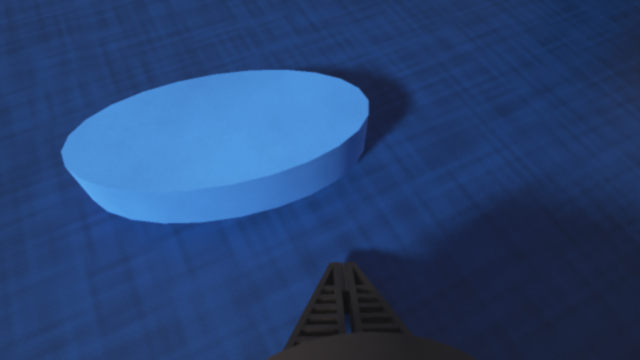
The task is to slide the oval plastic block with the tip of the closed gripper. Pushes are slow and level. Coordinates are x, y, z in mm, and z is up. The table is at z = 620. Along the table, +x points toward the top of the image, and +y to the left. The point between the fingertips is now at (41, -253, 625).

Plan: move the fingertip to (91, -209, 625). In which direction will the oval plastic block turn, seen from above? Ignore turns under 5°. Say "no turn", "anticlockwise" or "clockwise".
no turn

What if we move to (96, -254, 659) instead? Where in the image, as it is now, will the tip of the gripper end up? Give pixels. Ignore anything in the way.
(344, 106)
